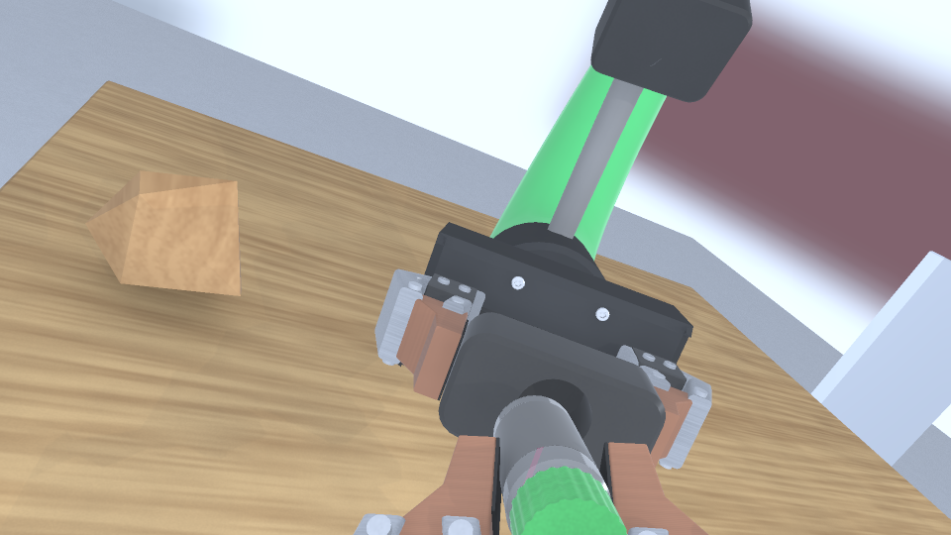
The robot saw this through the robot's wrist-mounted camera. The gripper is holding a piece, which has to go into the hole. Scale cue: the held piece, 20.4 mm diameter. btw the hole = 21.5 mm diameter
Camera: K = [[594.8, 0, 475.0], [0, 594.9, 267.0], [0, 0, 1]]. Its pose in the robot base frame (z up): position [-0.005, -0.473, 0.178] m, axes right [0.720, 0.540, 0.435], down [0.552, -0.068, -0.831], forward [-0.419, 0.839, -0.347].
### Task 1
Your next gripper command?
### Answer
Tilt the piece's tail end 7° to the left and 5° further from the camera, pivoting on its leading end. Shift the piece 5.6 mm to the right and 2.0 mm further from the camera. Then push it straight in.
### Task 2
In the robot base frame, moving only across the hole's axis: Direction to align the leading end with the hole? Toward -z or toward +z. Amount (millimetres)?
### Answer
1.3 mm +z
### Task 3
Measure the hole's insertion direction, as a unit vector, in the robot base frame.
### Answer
[-0.46, 0.88, -0.14]
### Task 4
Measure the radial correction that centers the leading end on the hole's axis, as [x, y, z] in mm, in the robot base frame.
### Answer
[5.0, 2.9, 1.3]
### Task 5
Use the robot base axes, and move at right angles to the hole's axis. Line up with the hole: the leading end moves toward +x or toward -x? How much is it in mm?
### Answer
5.0 mm +x
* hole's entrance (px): [552, 415]
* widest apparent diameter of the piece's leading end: 64 px
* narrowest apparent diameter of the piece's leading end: 61 px
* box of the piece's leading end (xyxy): [500, 400, 564, 462]
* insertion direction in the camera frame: [0.08, -0.20, 0.98]
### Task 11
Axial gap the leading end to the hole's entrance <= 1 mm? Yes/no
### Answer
no
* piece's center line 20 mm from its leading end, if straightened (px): [534, 473]
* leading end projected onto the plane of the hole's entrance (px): [532, 410]
